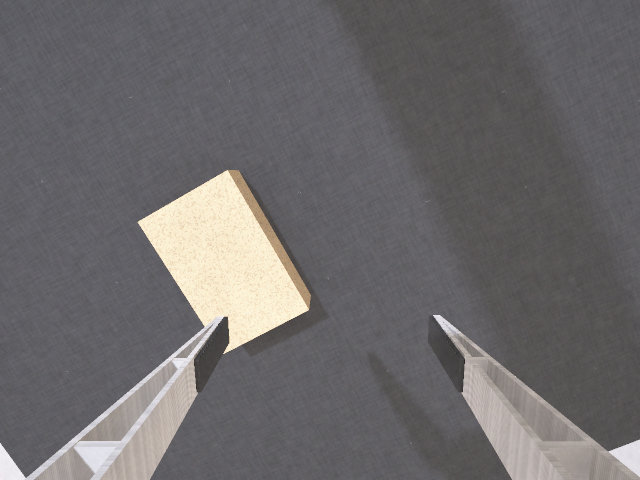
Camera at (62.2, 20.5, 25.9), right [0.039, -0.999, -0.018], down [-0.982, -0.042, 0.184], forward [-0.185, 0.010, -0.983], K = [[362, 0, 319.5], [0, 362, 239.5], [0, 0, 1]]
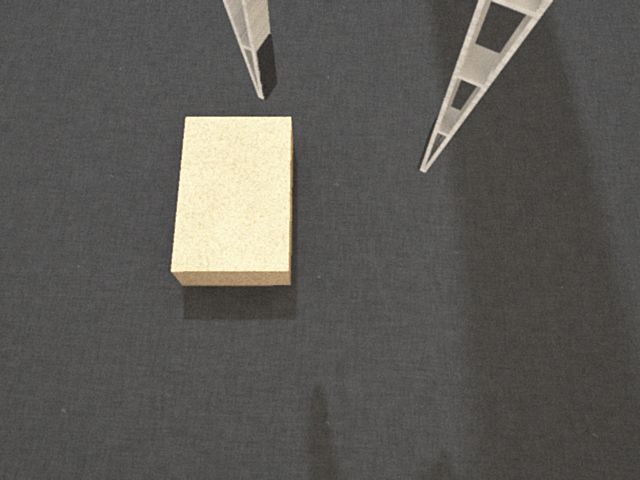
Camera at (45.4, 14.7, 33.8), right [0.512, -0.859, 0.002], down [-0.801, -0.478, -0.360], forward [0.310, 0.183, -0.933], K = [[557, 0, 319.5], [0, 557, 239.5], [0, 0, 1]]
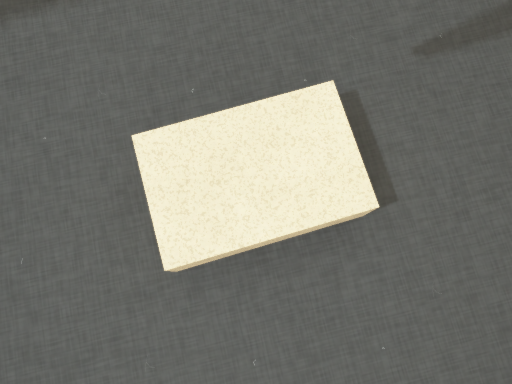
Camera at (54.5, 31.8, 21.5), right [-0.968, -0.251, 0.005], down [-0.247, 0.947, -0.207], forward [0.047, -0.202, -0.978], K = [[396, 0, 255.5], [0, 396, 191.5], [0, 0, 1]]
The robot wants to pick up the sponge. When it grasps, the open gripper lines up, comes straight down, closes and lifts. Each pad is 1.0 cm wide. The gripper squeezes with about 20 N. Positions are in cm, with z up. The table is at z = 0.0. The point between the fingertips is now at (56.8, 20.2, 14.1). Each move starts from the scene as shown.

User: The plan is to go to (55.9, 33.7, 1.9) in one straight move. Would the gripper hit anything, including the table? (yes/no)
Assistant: yes

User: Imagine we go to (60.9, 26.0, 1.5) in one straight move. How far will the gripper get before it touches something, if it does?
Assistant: About 12.9 cm
